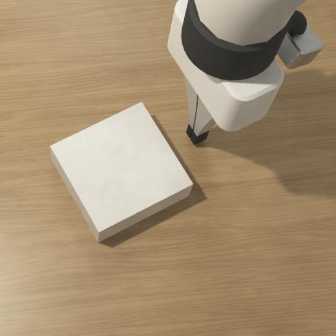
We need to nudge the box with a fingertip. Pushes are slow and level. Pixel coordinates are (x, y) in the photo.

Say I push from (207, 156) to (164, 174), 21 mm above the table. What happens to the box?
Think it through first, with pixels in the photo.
In the photo, it goes mostly left.
The center of mass is at (120, 171).
The push's line passes below the center of mass.
Pushing left, below the center of mass, turns it clockwise.
Answer: It slides, and turns clockwise by about 5° (seen from above).
